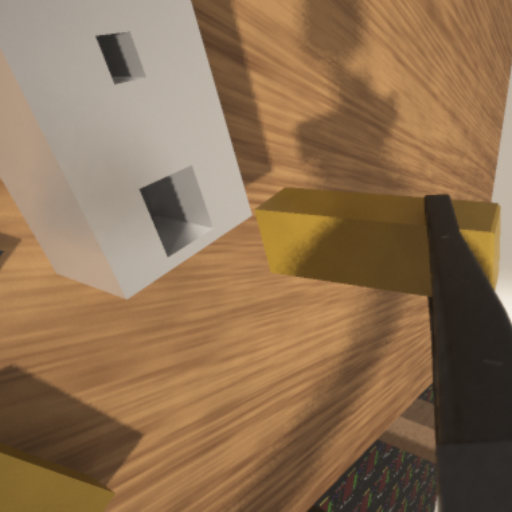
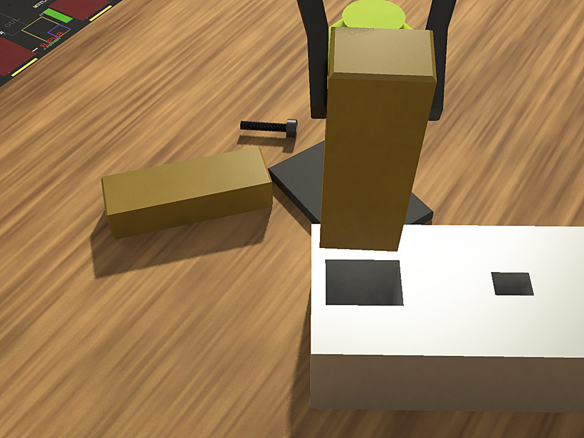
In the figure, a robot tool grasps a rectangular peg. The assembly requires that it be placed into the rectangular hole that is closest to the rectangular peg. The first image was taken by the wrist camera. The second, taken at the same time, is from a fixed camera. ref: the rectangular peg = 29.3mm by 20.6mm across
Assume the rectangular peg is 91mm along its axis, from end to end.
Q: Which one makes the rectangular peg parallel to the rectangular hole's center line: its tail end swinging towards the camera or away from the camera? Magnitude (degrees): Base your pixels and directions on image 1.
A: 5° towards
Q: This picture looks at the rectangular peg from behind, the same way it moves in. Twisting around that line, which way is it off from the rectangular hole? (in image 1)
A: Clockwise.
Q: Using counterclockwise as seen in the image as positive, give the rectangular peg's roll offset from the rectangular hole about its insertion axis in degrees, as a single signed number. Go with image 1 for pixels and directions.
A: -2
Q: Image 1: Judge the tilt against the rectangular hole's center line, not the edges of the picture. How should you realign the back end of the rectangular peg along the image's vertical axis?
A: Tilt it down
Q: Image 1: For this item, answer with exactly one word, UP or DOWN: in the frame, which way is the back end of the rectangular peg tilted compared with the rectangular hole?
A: UP
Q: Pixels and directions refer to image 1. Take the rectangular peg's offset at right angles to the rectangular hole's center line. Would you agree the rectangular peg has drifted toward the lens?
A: No
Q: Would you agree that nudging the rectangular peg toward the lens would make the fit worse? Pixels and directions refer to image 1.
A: No
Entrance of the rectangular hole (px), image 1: (180, 210)
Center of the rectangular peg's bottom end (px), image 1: (275, 228)
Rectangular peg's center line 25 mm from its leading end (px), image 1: (328, 234)
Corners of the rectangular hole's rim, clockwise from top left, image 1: (139, 189), (191, 165), (213, 228), (167, 257)
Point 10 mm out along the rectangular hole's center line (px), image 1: (195, 214)
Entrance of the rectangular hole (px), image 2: (363, 281)
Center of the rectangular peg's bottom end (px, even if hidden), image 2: (358, 228)
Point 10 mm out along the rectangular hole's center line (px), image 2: (364, 268)
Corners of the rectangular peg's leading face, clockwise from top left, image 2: (323, 207), (392, 210), (393, 250), (322, 247)
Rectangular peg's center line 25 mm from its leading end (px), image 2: (363, 190)
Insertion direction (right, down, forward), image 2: [0.01, 0.65, 0.76]
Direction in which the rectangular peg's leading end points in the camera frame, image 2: [0.00, 0.56, 0.83]
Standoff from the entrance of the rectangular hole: 46 mm
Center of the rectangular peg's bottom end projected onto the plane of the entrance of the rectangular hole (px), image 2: (352, 296)
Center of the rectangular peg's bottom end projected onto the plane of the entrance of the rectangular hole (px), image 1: (198, 212)
